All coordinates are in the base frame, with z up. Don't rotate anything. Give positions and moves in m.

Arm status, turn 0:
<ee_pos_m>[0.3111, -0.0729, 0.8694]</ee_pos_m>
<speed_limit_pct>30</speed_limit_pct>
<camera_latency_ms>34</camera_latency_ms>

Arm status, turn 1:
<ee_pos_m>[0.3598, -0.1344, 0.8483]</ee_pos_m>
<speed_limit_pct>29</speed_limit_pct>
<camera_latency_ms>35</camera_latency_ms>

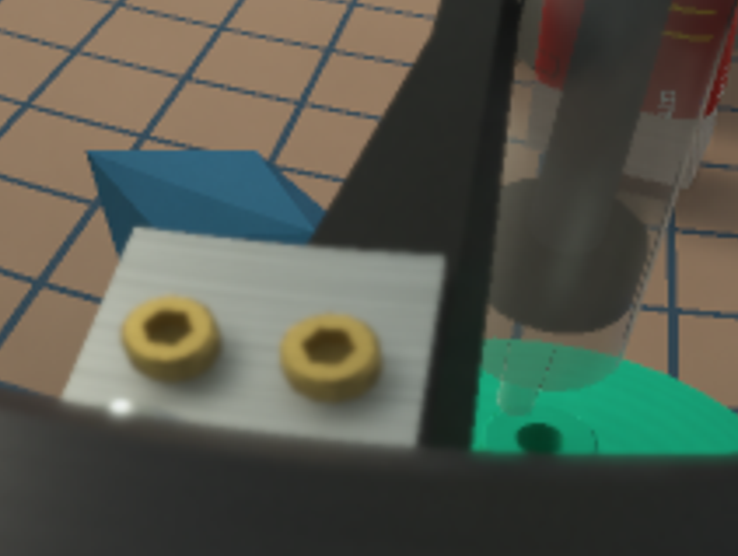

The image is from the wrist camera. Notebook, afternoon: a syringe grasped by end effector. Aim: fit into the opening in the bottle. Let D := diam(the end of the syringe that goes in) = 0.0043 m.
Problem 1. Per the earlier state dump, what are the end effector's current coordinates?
[0.3598, -0.1344, 0.8483]

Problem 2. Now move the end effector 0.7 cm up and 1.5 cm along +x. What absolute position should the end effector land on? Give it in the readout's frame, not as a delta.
[0.3748, -0.1344, 0.8553]

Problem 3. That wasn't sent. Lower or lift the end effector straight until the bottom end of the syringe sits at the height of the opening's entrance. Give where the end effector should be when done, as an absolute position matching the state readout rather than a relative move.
[0.3598, -0.1344, 0.8436]
